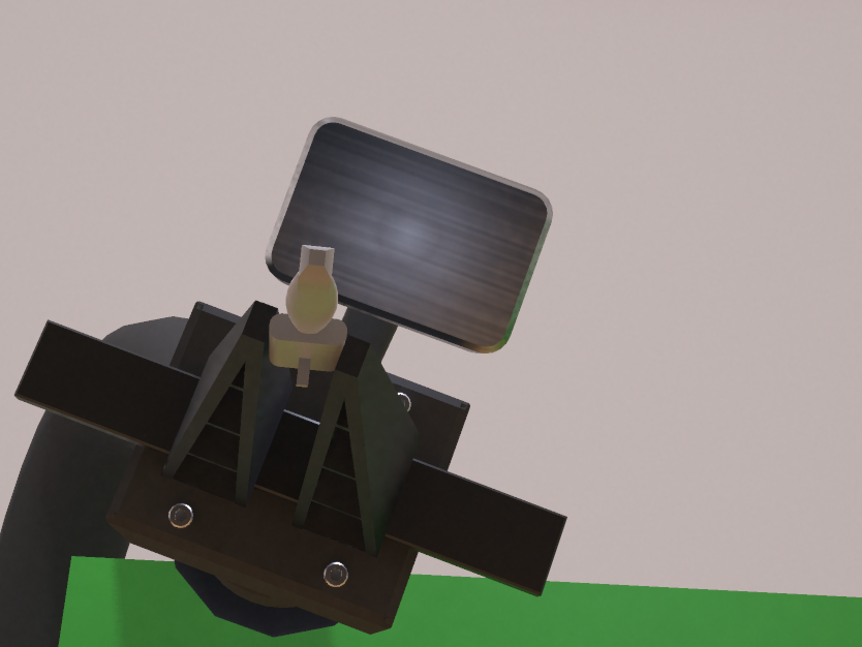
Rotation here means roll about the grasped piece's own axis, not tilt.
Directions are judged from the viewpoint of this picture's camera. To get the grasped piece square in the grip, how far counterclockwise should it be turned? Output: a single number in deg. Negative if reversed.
-15
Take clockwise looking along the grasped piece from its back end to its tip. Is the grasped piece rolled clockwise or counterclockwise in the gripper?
clockwise
